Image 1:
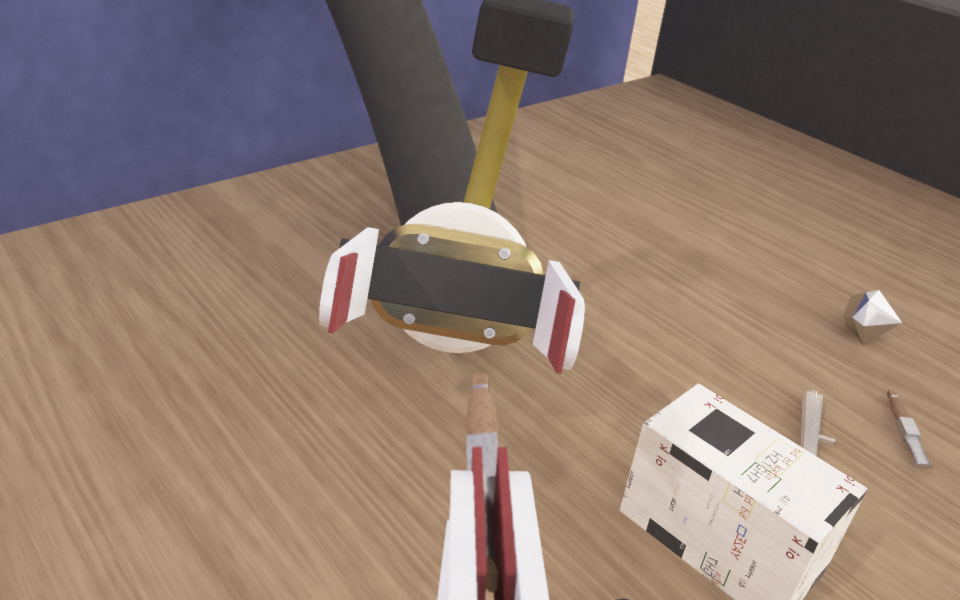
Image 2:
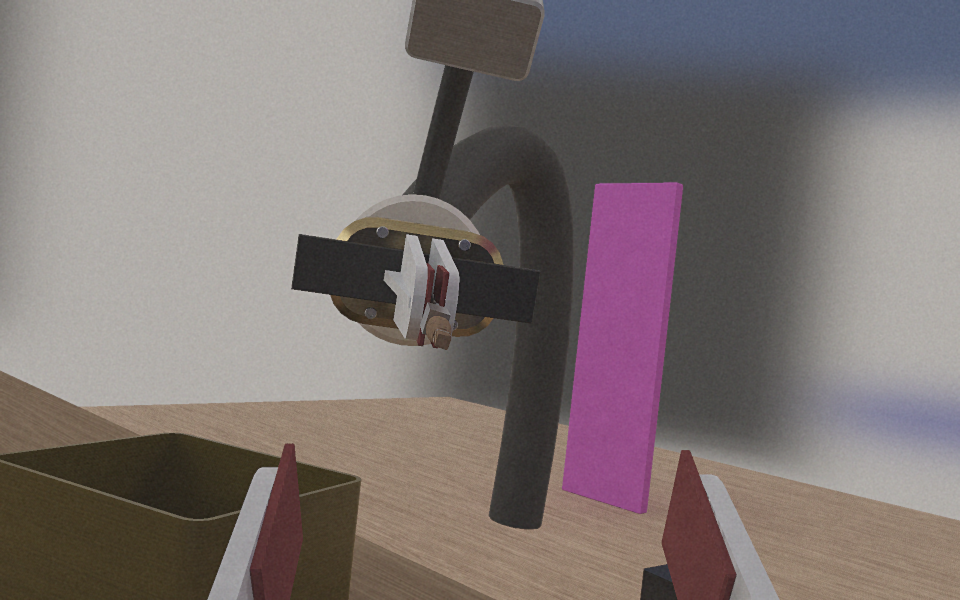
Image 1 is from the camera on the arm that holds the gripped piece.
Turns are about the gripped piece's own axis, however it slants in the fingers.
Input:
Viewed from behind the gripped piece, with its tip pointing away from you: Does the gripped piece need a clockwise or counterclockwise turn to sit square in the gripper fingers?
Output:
Clockwise
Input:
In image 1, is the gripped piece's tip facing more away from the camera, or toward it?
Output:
Away
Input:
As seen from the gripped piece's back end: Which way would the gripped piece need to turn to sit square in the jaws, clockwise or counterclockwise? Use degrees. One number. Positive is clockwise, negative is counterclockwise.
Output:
9
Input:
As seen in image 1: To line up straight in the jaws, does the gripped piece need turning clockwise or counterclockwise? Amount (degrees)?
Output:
9° clockwise
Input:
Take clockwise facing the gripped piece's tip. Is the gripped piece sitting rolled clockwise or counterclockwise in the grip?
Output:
Clockwise
